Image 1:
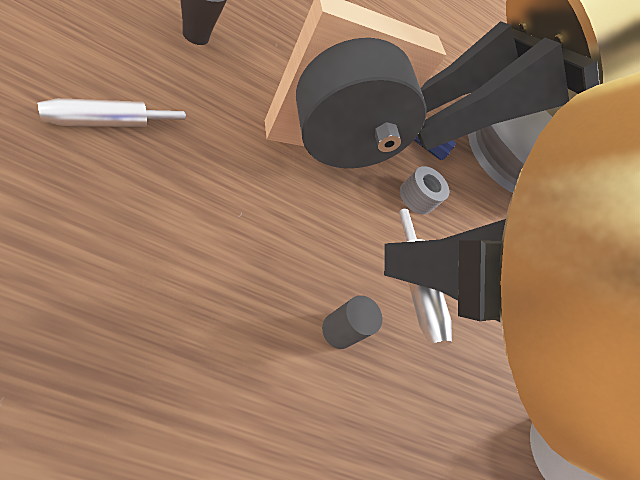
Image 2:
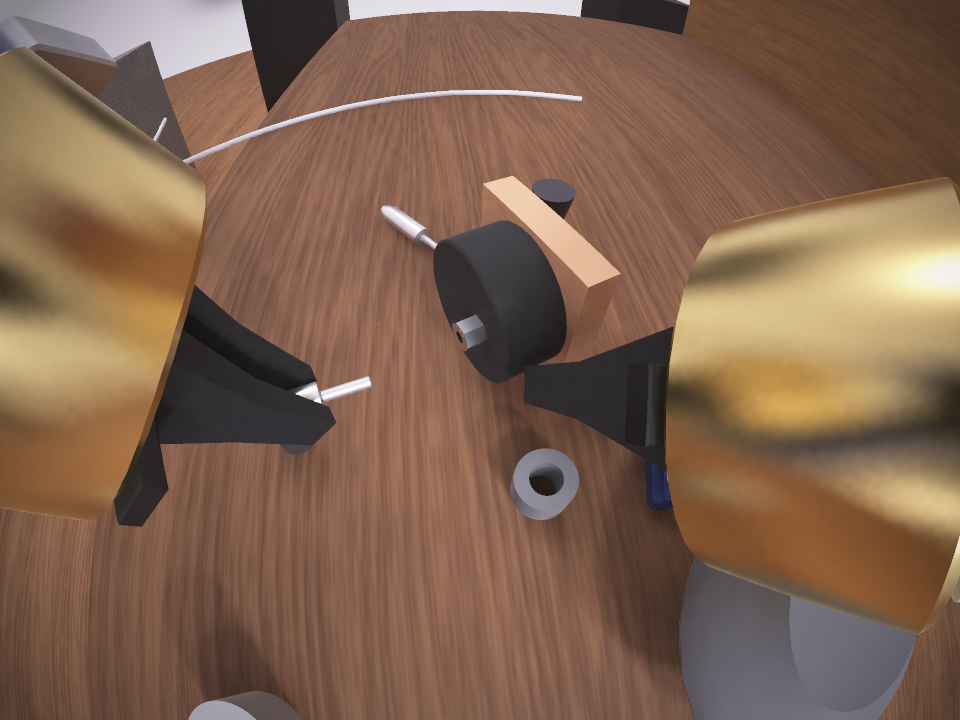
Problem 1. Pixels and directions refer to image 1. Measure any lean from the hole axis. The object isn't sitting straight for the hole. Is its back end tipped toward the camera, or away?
Toward
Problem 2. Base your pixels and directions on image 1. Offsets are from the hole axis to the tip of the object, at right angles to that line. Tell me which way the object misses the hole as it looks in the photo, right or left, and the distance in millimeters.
Left, 2.1 millimeters
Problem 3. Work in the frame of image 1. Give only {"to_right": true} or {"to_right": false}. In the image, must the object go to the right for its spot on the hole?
{"to_right": true}
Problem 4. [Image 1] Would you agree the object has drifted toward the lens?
No
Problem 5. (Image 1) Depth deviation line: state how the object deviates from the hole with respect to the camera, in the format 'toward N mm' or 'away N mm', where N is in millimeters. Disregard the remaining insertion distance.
away 1.9 mm
